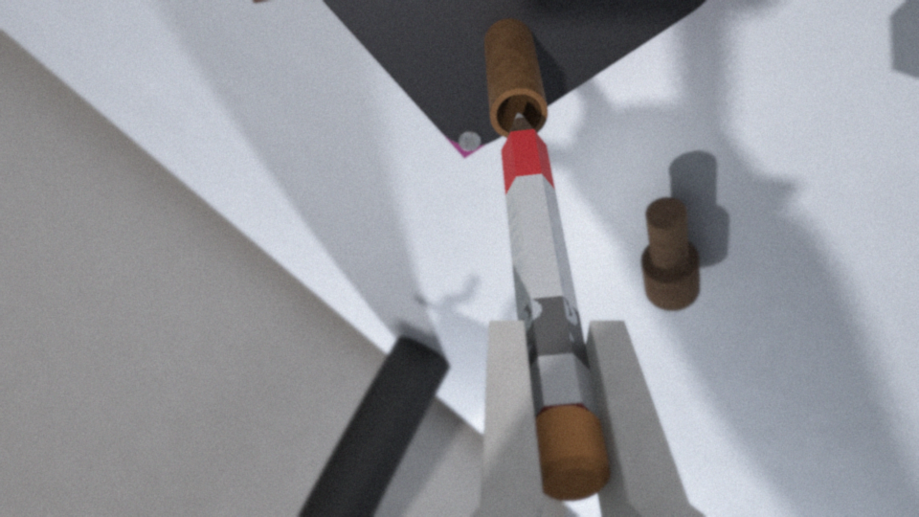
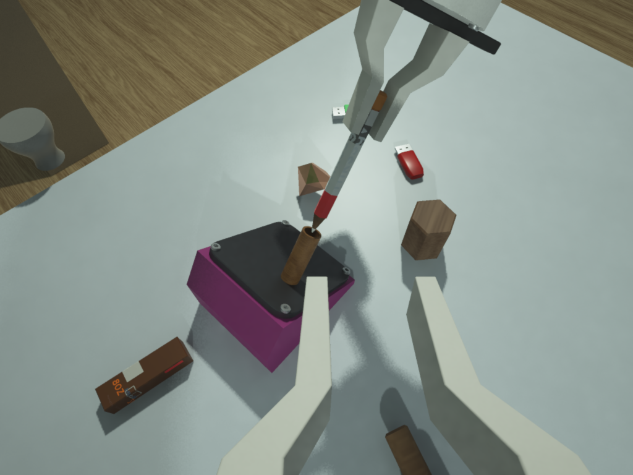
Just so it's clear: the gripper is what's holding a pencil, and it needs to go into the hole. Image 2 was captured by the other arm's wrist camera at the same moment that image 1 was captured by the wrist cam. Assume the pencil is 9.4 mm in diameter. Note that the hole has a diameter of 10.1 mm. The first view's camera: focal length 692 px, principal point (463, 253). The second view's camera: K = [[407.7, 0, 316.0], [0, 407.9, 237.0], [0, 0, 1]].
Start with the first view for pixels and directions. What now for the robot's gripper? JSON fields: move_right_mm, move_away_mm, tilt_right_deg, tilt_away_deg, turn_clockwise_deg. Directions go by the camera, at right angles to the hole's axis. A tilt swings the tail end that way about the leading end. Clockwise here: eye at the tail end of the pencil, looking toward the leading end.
{"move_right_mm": 0.0, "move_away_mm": 0.0, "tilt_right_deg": 0, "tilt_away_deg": 0, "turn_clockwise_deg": 0}
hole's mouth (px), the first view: (519, 114)
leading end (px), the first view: (518, 115)
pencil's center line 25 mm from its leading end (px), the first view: (528, 179)
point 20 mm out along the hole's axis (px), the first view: (526, 164)
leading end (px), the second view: (312, 232)
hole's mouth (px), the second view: (312, 232)
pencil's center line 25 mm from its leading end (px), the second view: (328, 198)
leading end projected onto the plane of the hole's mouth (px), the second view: (311, 232)
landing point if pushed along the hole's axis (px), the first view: (518, 114)
